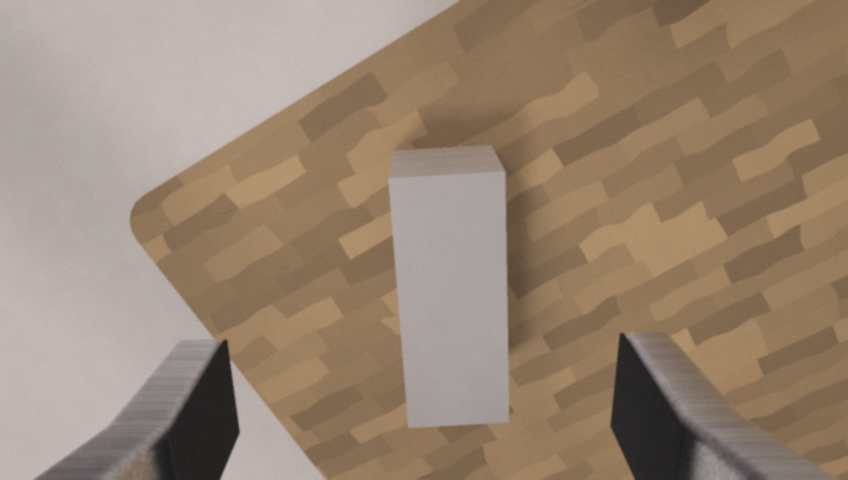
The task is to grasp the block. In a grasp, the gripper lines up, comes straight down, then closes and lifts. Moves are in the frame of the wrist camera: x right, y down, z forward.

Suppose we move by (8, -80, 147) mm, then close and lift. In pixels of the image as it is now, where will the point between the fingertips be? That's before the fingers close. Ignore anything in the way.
(442, 125)

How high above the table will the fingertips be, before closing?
11 mm

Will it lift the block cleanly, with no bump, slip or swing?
No

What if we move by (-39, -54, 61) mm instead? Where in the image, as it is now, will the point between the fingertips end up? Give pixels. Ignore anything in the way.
(294, 159)

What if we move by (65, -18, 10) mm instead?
(717, 295)

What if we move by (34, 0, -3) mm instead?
(593, 387)

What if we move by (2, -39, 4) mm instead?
(435, 199)
